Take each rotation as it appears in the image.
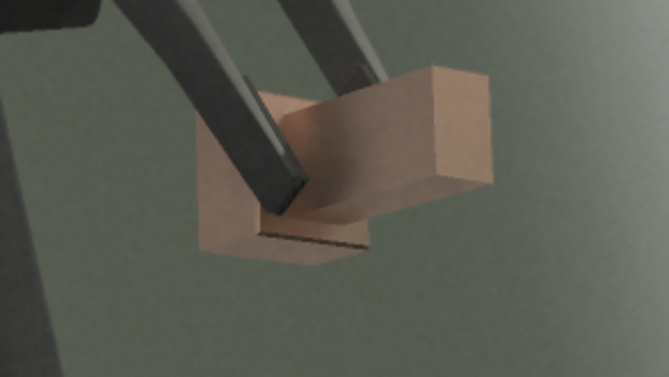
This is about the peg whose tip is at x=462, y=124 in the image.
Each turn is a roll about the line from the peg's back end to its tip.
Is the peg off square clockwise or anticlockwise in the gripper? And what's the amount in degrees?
12° clockwise
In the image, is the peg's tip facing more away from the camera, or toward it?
toward
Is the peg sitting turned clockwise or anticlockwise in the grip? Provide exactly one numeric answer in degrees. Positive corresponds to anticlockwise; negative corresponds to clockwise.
-12
